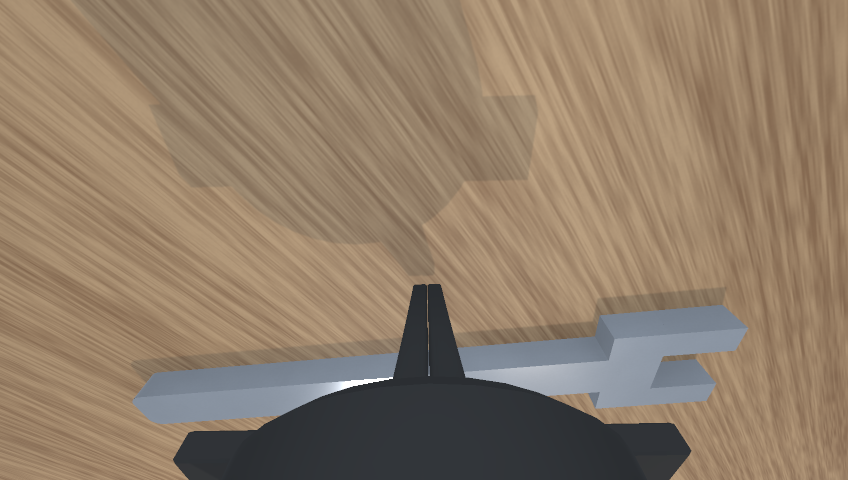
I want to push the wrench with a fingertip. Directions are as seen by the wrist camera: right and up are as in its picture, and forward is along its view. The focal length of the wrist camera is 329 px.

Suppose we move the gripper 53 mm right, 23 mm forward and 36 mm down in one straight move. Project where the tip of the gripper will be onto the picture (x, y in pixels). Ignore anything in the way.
[553, 367]

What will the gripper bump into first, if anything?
The wrench
